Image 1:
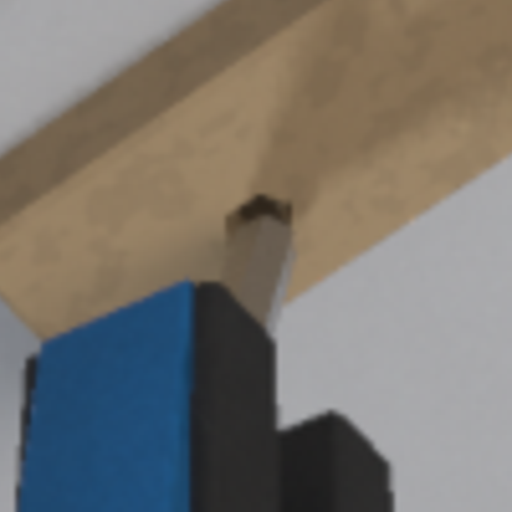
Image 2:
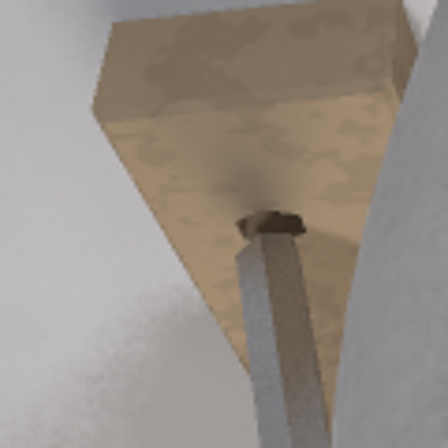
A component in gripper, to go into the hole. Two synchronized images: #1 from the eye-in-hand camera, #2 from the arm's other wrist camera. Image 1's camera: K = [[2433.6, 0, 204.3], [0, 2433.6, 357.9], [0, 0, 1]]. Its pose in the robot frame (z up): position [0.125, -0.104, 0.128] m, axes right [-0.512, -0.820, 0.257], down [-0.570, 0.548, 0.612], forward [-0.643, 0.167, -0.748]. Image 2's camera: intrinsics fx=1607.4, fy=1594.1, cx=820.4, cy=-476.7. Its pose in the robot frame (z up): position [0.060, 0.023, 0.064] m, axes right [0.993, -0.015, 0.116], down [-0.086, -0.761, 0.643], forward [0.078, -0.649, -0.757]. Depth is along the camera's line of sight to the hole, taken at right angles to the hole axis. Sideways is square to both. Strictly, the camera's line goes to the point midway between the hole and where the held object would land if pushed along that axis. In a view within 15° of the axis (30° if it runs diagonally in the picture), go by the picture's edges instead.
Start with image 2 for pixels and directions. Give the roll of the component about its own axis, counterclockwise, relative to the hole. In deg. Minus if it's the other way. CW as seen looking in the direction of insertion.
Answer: +2
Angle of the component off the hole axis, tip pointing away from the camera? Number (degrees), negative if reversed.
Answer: +23
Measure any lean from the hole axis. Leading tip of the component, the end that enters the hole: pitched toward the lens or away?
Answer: Away
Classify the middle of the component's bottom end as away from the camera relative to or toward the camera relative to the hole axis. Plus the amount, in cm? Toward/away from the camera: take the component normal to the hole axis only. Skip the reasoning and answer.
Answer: 0.0 cm
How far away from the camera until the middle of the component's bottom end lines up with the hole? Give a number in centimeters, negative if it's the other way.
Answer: 0.0
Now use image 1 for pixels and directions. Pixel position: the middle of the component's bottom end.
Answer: (266, 241)
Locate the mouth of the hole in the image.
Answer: (258, 225)
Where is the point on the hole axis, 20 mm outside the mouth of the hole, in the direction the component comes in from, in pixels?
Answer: (352, 421)
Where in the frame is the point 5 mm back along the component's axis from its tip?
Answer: (254, 282)
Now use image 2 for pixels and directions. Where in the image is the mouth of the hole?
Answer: (271, 226)
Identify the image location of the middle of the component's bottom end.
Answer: (267, 253)
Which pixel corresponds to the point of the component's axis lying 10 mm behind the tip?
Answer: (284, 365)
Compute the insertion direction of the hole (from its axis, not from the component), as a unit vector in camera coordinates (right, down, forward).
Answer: [-0.12, -0.64, 0.76]
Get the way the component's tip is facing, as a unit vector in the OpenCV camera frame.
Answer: [-0.40, -0.32, 0.86]
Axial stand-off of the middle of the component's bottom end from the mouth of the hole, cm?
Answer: 0.2 cm
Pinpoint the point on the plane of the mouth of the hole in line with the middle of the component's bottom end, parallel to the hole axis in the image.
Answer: (271, 227)
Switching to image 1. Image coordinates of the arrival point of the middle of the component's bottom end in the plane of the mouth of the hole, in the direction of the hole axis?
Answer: (259, 225)
